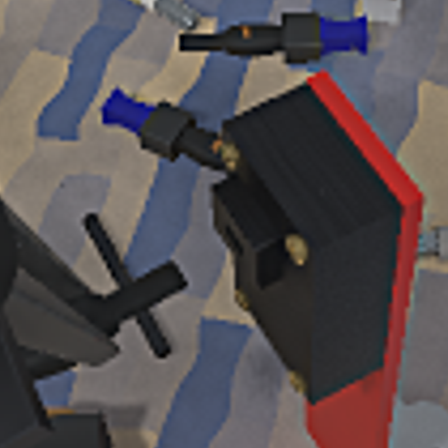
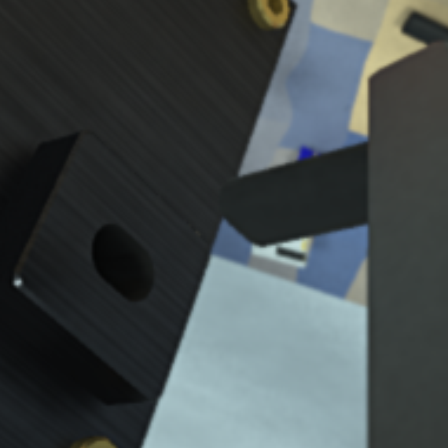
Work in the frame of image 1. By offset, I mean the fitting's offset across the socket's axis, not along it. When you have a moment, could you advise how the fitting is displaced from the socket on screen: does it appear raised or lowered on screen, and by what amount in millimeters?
Lowered, 1.4 mm

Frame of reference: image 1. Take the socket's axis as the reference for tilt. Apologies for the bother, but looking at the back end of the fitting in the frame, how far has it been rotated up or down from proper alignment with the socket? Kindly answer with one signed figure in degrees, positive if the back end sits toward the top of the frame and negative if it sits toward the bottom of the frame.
-2.0°

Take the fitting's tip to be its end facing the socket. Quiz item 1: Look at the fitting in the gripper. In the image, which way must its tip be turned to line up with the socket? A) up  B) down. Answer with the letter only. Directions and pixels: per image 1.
B

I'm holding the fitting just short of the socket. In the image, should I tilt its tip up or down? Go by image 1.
Down

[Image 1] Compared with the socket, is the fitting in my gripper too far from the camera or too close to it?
It's too far from the camera.

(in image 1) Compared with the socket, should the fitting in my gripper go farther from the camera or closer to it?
It should go closer to the camera.
